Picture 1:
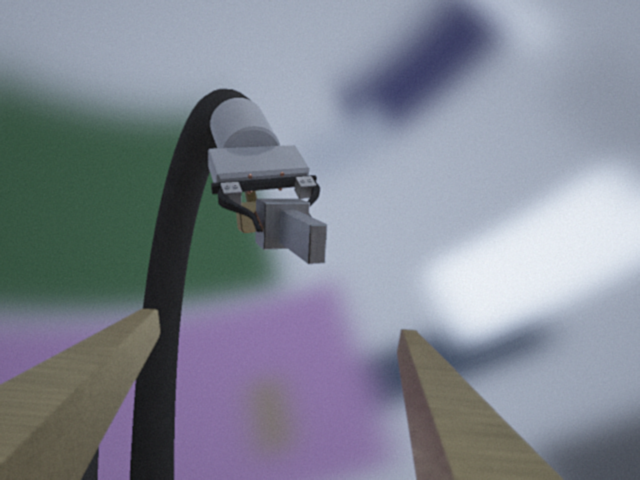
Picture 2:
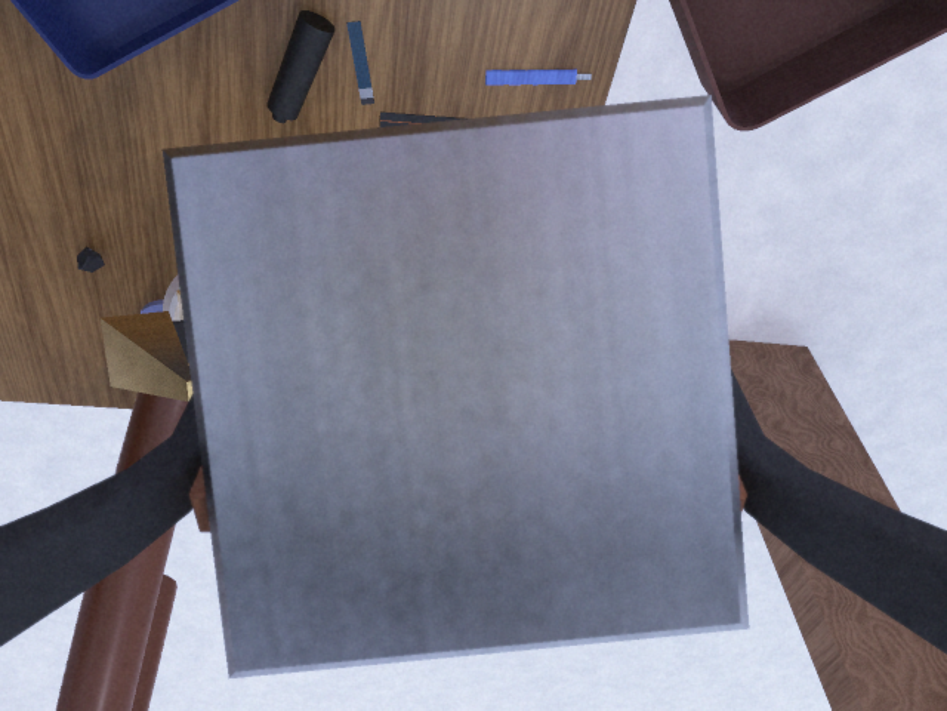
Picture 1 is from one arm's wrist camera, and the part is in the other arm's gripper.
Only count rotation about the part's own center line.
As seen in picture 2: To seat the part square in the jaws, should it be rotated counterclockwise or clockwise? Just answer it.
Clockwise
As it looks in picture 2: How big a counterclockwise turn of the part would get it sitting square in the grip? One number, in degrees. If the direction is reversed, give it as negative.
-6
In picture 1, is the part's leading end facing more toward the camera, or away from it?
Toward
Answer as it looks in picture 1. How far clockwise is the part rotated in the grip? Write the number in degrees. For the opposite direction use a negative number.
+6
